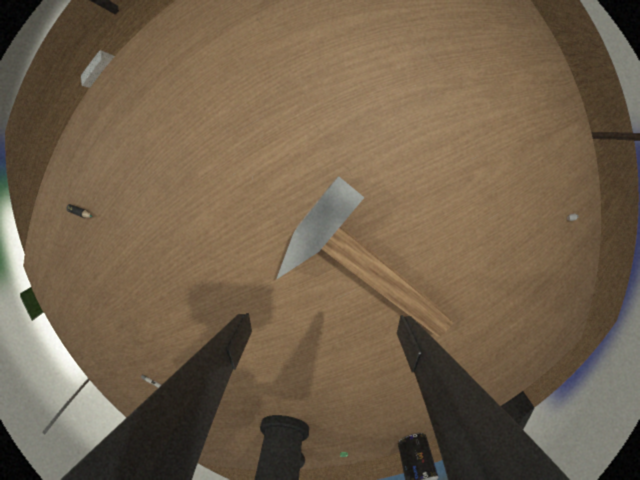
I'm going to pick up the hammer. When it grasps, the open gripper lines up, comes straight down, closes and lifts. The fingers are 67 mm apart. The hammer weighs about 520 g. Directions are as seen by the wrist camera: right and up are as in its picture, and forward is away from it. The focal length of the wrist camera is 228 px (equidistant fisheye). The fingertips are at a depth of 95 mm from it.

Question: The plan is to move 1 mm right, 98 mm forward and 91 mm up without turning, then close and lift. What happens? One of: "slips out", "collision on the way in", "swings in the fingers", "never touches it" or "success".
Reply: slips out
